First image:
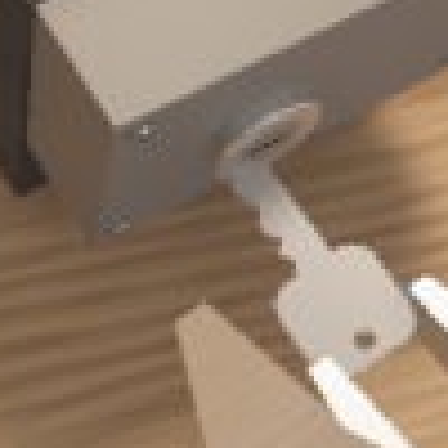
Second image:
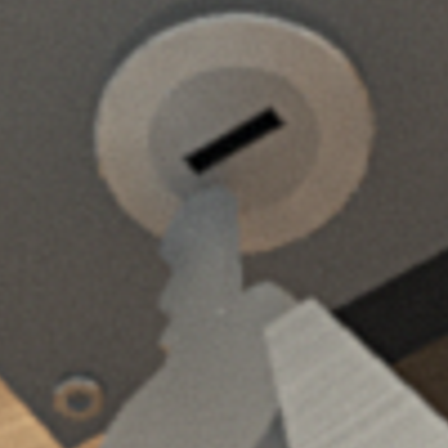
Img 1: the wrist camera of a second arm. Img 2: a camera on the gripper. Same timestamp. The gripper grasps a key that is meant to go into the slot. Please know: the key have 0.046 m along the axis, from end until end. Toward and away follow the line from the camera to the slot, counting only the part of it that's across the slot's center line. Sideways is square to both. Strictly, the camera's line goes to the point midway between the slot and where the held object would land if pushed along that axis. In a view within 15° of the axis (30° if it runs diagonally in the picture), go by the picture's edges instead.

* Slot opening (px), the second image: (233, 141)
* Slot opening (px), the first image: (269, 143)
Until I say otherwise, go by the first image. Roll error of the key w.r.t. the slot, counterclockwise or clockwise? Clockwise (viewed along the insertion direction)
Counterclockwise
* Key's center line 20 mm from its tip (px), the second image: (196, 328)
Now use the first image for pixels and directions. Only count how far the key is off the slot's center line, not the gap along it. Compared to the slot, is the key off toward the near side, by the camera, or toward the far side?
Toward the far side, 0.7 mm.
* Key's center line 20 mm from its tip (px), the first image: (299, 249)
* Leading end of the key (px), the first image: (238, 167)
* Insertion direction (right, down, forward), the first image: [-0.47, -0.82, 0.34]
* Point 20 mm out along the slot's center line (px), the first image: (326, 229)
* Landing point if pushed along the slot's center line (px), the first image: (238, 166)
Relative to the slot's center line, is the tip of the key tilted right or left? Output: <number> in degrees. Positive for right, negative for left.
-3
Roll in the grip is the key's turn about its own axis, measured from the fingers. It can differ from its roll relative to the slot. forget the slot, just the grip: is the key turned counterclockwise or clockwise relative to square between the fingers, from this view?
counterclockwise
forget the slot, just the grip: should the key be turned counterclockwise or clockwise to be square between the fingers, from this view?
clockwise
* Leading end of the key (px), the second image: (194, 208)
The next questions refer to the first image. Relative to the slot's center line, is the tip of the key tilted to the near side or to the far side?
Far side
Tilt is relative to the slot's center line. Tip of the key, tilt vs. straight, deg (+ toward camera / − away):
-2°
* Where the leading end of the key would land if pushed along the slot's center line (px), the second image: (194, 206)
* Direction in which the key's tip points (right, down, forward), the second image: [0.09, -0.49, 0.87]
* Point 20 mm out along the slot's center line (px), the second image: (241, 270)
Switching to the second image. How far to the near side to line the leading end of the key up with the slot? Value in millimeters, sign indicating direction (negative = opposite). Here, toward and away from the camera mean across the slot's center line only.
6.4
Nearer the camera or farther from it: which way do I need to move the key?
Nearer the camera.
